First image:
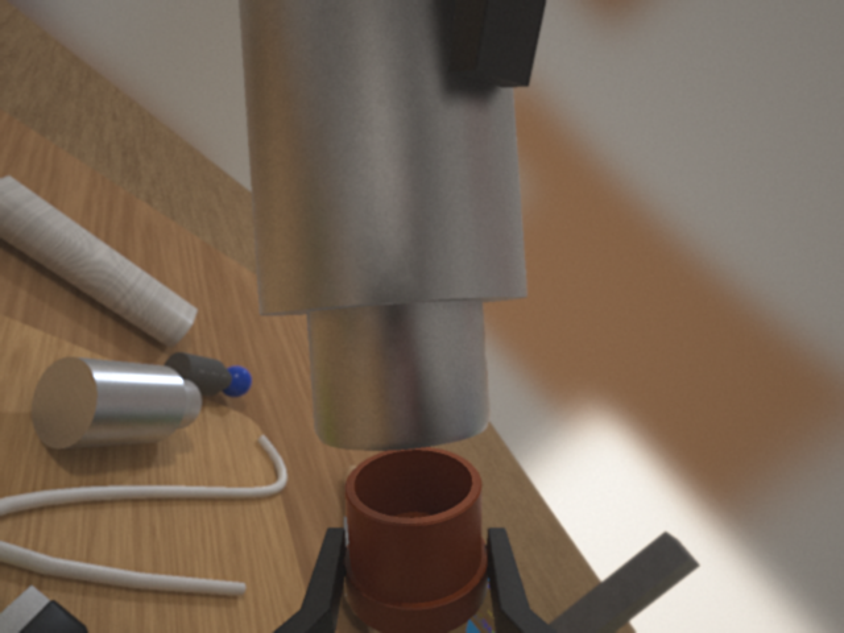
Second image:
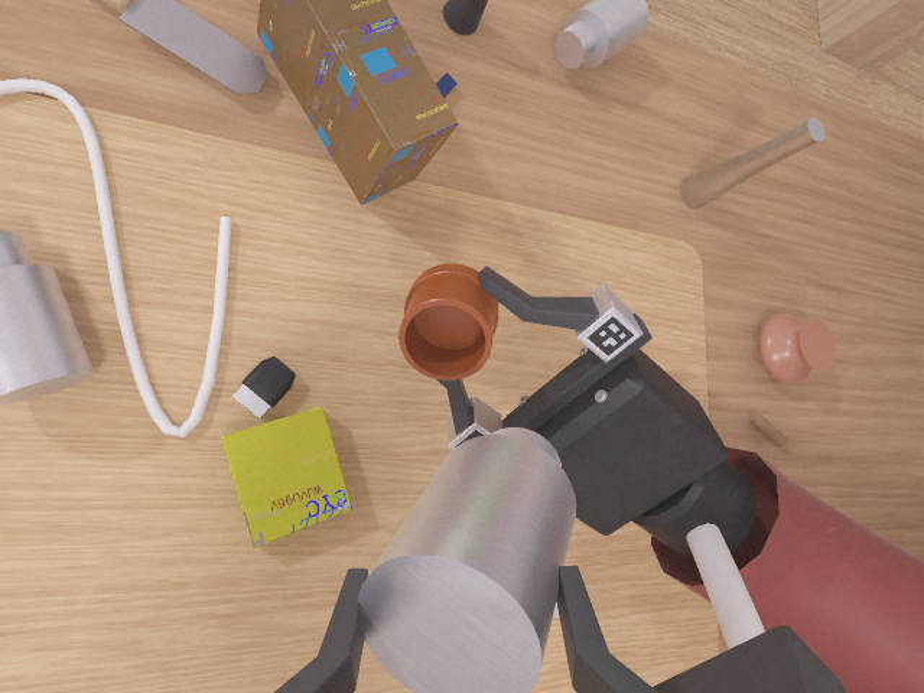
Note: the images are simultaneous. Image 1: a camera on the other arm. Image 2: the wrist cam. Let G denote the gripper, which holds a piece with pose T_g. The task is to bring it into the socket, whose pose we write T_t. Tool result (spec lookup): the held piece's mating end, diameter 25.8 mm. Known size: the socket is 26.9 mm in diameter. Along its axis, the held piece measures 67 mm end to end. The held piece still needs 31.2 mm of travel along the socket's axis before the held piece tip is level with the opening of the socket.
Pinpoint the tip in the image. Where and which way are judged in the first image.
(403, 429)
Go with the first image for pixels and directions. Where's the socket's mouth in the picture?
(413, 480)
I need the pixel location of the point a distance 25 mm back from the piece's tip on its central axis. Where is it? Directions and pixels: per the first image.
(392, 260)
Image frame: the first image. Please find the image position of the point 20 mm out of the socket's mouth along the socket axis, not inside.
(410, 399)
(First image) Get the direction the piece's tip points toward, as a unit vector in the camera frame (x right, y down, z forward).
[0.07, 1.00, 0.00]
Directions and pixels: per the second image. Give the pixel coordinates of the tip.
(519, 464)
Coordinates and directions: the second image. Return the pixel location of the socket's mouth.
(445, 341)
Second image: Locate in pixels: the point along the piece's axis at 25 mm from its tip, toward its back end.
(498, 512)
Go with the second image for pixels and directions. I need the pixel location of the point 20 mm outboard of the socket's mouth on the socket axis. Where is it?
(437, 374)
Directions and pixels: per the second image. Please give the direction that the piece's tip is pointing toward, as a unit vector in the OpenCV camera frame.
[0.31, -0.33, 0.89]
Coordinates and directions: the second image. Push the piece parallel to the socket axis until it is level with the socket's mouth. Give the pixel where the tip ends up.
(519, 403)
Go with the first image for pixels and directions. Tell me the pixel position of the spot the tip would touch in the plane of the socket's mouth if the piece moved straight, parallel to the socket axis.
(410, 601)
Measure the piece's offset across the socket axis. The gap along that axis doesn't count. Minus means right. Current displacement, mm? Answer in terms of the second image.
-27 mm
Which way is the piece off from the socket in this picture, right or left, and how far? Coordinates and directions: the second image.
Right, 27 mm
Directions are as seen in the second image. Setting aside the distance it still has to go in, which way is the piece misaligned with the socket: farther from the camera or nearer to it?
Farther
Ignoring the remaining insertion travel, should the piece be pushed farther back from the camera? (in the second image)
No.
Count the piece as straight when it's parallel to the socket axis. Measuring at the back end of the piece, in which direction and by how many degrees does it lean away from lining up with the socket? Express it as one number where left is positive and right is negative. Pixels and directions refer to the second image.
+14°
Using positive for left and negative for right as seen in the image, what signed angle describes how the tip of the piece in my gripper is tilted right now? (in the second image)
-14°
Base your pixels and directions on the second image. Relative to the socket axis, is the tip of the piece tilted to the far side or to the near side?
far side
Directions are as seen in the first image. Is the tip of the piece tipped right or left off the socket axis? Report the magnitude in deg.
2° right
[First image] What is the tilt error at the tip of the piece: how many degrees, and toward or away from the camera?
16° toward the camera
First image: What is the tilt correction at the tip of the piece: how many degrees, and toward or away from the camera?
16° away from the camera
